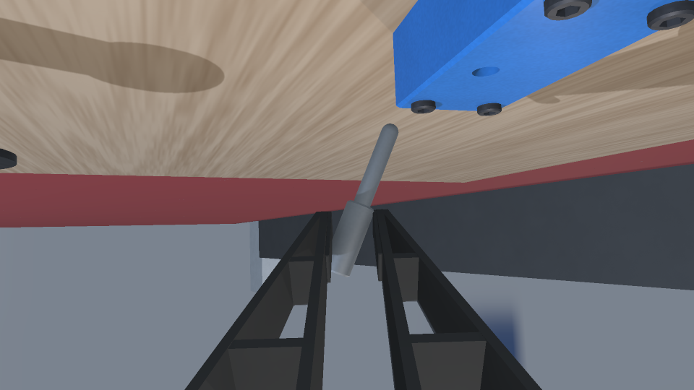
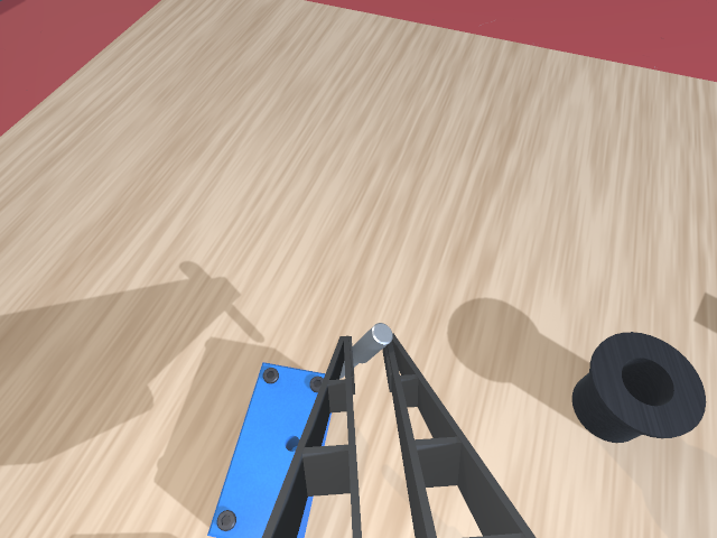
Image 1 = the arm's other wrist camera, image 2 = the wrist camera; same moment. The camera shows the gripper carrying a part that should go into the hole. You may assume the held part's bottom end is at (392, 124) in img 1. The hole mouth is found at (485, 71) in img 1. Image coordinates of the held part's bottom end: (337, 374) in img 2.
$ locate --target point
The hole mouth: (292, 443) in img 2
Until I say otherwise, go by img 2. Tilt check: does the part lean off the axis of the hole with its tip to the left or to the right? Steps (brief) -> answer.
Tip at (337, 374)
30 mm back along its center line: (368, 346)
If it were straight, that would be at (333, 344)
The difference has a component of 32.9 px to the right
At about 2.9 px/mm, that's 32.9 / 2.9 = 11.3 mm
Its rear end leans asin(11.3 / 30) = 22° that way, so its tip points to the left
=> Left
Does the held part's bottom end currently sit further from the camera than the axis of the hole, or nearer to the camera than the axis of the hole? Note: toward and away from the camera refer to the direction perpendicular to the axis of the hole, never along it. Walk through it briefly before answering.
Img 2: tip at (337, 374), hole at (292, 443)
Img 1: tip at (392, 124), hole at (485, 71)
Let g be the gap along the axis, d the offset away from img 2's camera, and s the offset to the right in img 2
s ≈ 23.4 mm
In img 2 it looks 12.7 mm out along the axis: 0.25 g + 0.94 d - 0.25 s = 12.7
In img 1 it looks 10.2 mm out along the axis: 0.94 g + 0.33 d - 0.02 s = 10.2
Solving: g = 4.9 mm, d = 18.4 mm
=> Further
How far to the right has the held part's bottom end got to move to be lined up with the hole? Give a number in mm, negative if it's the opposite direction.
-23.4
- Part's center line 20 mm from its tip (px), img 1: (365, 193)
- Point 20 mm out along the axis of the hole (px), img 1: (491, 164)
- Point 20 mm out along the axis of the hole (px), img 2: (285, 430)
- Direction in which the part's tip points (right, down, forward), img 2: [-0.39, 0.50, 0.77]
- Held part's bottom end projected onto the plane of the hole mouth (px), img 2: (337, 379)
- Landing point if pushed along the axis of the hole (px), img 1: (392, 106)
